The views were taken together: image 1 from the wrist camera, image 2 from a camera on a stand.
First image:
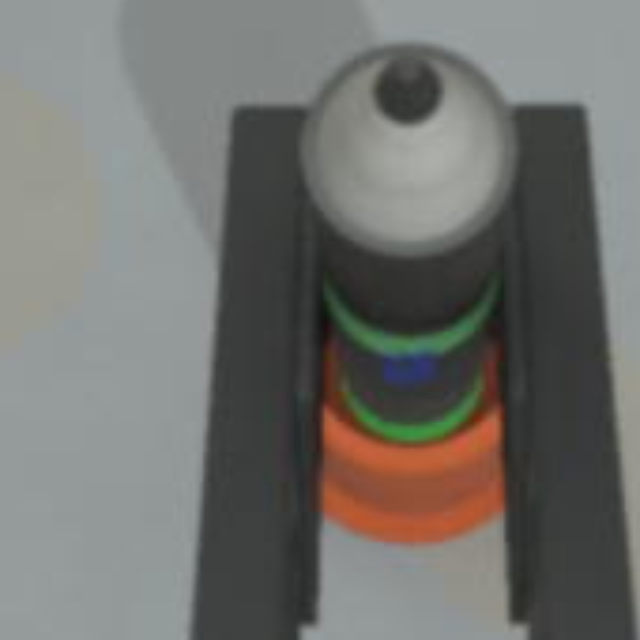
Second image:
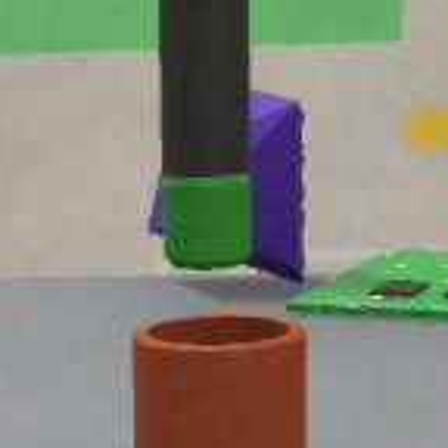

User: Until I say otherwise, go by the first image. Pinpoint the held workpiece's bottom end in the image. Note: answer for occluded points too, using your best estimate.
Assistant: (411, 371)

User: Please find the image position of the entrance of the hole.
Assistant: (410, 335)

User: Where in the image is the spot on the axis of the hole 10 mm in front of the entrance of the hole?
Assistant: (410, 315)

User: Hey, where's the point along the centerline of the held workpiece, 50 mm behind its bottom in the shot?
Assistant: (410, 257)

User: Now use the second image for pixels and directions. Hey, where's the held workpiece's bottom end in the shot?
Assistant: (207, 263)

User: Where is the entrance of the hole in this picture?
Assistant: (218, 330)

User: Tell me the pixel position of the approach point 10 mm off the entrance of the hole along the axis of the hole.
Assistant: (217, 236)

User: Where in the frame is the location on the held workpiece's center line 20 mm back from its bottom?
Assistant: (204, 73)

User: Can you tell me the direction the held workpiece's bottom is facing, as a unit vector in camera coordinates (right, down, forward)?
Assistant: [0.05, 0.96, 0.29]

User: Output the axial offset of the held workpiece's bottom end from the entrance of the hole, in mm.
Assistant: 6.6 mm

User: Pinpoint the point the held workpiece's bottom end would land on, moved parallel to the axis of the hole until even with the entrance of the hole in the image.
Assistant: (208, 325)

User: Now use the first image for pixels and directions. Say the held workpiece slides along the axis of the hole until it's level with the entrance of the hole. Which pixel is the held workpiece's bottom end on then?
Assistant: (411, 382)

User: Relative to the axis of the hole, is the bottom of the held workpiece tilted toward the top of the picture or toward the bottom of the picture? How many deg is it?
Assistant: 0°

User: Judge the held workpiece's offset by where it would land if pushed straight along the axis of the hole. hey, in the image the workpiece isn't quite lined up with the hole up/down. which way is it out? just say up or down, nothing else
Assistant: down
